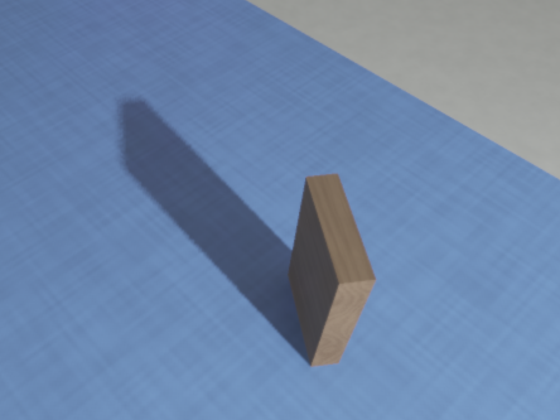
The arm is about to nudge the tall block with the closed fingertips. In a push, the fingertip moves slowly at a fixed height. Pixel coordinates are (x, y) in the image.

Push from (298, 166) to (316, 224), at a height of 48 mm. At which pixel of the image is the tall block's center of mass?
(323, 276)

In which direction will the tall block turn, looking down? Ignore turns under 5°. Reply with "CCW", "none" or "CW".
none
